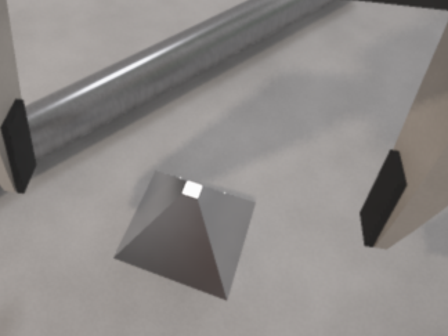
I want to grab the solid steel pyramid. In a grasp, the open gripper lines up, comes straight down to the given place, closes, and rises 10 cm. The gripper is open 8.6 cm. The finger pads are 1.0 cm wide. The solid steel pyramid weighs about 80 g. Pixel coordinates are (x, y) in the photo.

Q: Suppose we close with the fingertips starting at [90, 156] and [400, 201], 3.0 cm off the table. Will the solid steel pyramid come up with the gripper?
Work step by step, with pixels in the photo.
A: Way in: clear.
Between the pads: nothing. They close 0.9 cm short of it.
Answer: No
